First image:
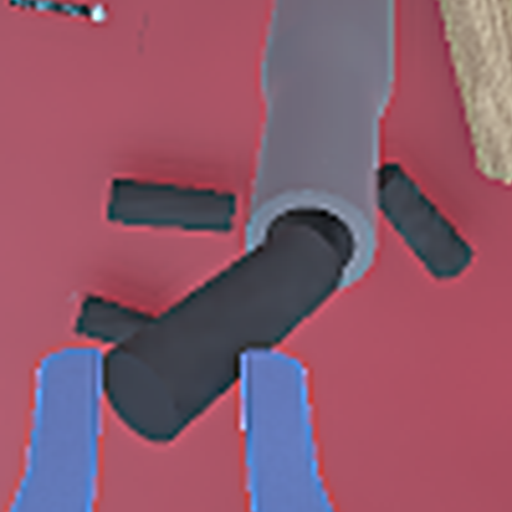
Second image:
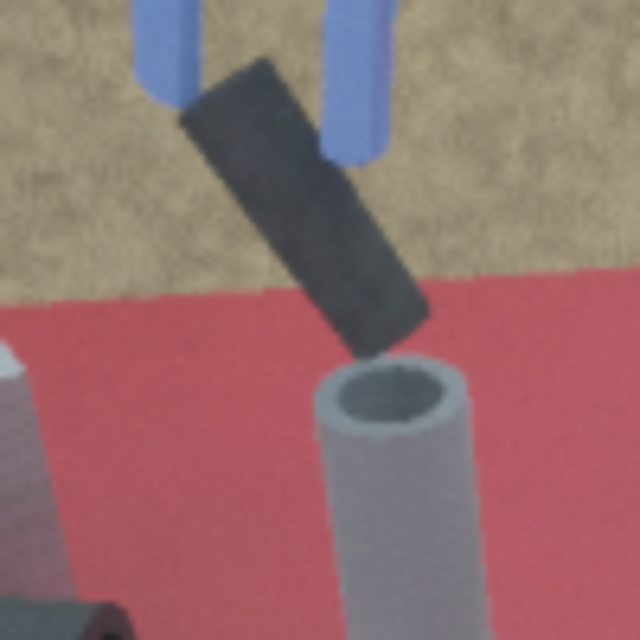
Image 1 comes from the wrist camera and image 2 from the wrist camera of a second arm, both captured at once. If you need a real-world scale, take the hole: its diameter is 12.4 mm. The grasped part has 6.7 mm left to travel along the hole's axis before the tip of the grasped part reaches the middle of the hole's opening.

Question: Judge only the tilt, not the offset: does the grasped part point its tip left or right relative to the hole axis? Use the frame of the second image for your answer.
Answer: Right
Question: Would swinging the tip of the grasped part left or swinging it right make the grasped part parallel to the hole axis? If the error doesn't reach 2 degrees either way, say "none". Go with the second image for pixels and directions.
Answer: Left
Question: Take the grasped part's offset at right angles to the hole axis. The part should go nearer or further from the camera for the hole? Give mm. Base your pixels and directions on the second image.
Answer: Nearer, 2 mm.
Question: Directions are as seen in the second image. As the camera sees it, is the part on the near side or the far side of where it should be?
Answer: the far side
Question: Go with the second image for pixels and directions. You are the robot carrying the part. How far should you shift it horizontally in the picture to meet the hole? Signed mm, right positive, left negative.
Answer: -1 mm
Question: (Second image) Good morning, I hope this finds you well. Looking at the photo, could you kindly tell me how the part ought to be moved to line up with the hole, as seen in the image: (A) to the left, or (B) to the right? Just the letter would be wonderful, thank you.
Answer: A
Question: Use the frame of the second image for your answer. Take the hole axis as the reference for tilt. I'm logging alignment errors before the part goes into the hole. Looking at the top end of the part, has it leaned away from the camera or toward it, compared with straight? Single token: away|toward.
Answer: away
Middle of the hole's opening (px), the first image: (309, 243)
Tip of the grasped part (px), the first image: (308, 260)
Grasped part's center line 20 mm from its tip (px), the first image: (211, 338)
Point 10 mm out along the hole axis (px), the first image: (304, 289)
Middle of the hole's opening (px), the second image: (390, 394)
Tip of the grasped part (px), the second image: (394, 334)
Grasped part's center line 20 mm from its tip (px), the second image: (292, 188)
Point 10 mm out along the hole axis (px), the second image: (381, 319)
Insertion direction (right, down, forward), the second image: [0.00, 0.79, 0.62]
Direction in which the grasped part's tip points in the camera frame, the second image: [0.51, 0.77, 0.39]
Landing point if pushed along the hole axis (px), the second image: (400, 384)
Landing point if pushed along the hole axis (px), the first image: (311, 230)
